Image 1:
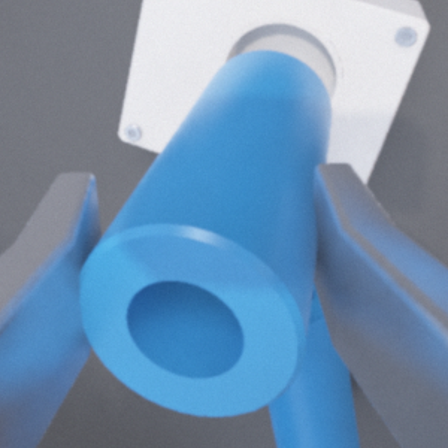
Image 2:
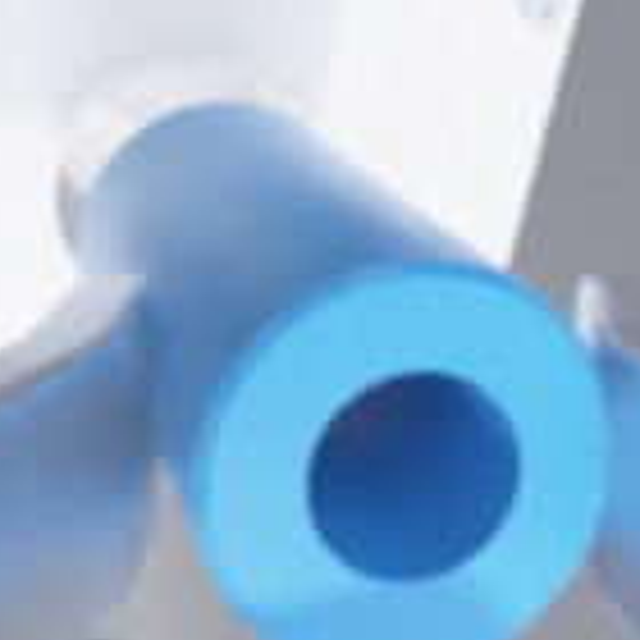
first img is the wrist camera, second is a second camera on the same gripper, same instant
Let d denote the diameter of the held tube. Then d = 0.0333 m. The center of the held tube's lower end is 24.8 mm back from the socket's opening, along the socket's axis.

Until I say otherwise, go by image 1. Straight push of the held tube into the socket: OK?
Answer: Yes. It's lined up and straight, so guide it straight in.
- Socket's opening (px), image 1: (279, 77)
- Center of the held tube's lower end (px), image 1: (266, 110)
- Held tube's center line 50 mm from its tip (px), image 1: (225, 221)
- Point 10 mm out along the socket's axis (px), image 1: (274, 90)
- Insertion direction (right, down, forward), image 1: [0.24, -0.35, 0.91]
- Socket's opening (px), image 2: (186, 198)
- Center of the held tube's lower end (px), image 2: (221, 242)
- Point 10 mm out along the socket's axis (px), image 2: (199, 215)
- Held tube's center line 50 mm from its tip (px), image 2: (328, 372)
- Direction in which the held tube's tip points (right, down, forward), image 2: [-0.27, -0.25, 0.93]
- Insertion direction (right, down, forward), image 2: [-0.26, -0.24, 0.93]
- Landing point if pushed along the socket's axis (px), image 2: (186, 199)
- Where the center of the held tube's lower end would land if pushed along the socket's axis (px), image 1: (279, 77)
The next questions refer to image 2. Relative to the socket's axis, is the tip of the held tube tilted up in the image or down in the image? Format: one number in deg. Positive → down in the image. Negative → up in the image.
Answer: -0.4
